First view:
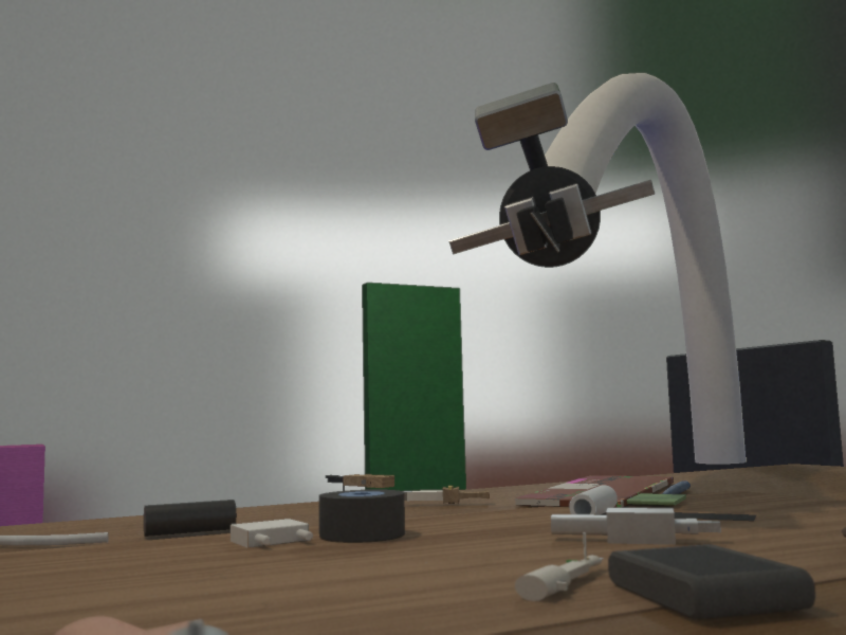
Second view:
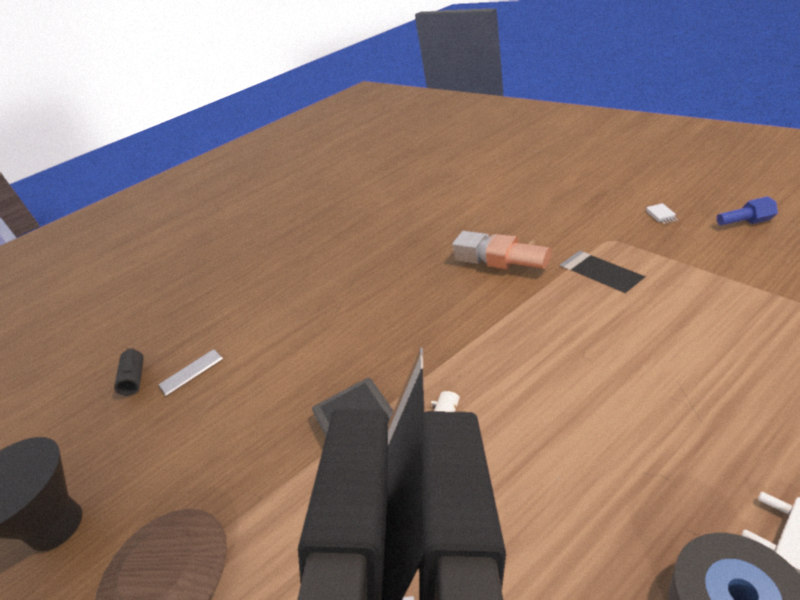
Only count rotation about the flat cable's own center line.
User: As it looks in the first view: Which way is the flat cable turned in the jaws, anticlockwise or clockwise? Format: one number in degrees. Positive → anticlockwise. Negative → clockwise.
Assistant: +19
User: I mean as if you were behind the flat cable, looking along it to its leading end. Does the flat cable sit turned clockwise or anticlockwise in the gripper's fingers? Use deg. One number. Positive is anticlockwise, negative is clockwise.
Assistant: -19
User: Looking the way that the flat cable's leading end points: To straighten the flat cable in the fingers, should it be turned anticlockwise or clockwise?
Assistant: Anticlockwise
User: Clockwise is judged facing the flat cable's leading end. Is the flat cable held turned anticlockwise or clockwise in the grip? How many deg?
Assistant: Anticlockwise, 19°
